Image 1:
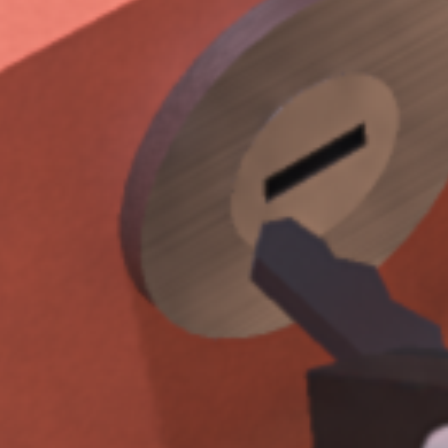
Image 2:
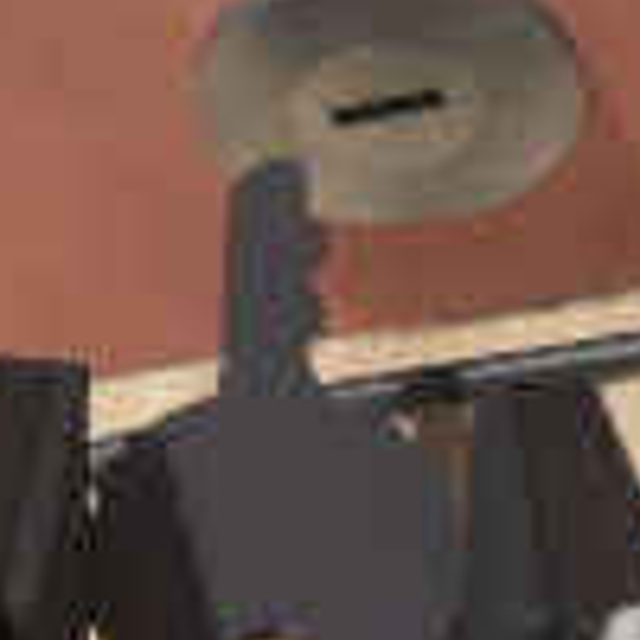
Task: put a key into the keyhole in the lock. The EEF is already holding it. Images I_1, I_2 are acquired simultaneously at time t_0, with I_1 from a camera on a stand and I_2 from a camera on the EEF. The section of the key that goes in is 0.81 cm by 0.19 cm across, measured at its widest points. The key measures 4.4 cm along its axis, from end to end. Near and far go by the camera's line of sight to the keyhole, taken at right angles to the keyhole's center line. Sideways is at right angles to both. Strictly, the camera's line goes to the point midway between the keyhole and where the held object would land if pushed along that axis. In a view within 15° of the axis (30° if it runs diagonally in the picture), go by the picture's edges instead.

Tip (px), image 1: x=272, y=231
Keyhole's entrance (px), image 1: x=315, y=162
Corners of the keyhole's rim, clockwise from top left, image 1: x=262, y=179, x=364, y=120, x=366, y=145, x=264, y=204
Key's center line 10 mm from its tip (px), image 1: x=366, y=316
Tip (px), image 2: x=284, y=164
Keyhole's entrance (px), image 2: x=388, y=108
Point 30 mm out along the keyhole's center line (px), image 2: x=388, y=465
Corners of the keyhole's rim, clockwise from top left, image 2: x=327, y=110, x=439, y=86, x=448, y=106, x=338, y=129
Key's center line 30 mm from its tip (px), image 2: x=275, y=534
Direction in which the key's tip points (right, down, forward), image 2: [0.08, -0.86, 0.51]
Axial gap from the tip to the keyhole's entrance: 5 mm
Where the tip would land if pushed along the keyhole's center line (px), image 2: x=285, y=109
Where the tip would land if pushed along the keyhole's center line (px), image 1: x=226, y=188
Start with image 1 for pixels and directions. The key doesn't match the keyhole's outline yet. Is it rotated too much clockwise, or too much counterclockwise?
It's rotated too much clockwise.
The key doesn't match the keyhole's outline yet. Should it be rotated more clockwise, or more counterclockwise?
It should be rotated more counterclockwise.
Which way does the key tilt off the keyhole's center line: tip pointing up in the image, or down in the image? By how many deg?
0°
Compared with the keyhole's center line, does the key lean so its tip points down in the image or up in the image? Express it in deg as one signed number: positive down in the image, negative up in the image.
0
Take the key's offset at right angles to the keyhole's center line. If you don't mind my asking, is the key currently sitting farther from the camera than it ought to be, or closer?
closer
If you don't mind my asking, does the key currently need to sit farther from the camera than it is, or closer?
farther
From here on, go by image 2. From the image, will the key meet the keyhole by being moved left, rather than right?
No
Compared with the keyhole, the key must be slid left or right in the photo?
Right
